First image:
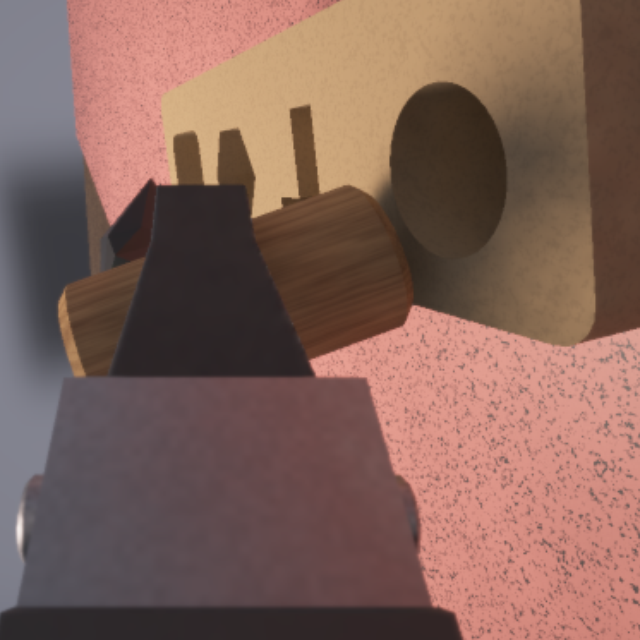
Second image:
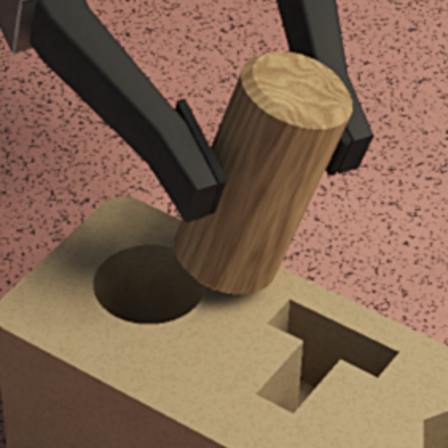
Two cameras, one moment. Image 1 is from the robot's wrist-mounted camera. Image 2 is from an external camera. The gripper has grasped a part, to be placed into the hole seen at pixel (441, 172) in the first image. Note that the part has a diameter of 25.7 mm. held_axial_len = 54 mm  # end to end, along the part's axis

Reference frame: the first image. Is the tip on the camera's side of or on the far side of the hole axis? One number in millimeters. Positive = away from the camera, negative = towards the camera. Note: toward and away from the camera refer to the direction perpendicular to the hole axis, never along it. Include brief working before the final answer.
The first image: tip at (381,251), hole at (441,172)
The second image: tip at (222,261), hole at (149,283)
Let g be the gap along the axis, d the offset away from the first image's camera, and s the offset downward in the first image
s ≈ 11.0 mm
In the first image it looks 11.0 mm out along the axis: 0.8 g + 0.6 d - 0.04 s = 11.0
In the second image it looks 17.4 mm across the axis (right is positive): 0.89 d + 0.46 s = 17.4
Solving: g = 3.9 mm, d = 13.9 mm
Final answer: 13.9
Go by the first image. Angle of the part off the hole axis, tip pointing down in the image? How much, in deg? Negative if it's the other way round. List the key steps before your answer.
Tip at (381,251)
50 mm back along its center line: (105,351)
If it were straight, that would be at (92,307)
The difference has a component of 53.3 px down in the image
At about 6.28 px/mm, that's 53.3 / 6.28 = 8.5 mm
Its back end leans asin(8.5 / 50) = 10° that way, so its tip points up in the image
Final answer: -10
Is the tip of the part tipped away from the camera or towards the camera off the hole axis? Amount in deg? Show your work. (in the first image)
If it were straight, the part would be seen about 59° from end-on
It's seen about 73° from end-on
Its back end leans 73 - 59 = 14° away from the camera, so its tip points towards the camera
Final answer: 14° towards
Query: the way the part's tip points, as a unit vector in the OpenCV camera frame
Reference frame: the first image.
[0.94, -0.34, 0.03]
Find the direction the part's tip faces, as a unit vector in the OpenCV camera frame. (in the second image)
[-0.26, 0.68, 0.69]
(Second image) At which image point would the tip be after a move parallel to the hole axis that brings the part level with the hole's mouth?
(222,273)
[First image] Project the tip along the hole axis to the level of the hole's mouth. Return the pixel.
(401,248)
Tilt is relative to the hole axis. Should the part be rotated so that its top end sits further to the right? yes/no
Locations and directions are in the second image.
no
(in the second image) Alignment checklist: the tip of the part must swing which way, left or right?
right
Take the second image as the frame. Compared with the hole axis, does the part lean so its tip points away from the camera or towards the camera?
Towards
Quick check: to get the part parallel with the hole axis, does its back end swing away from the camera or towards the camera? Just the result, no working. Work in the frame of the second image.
Towards
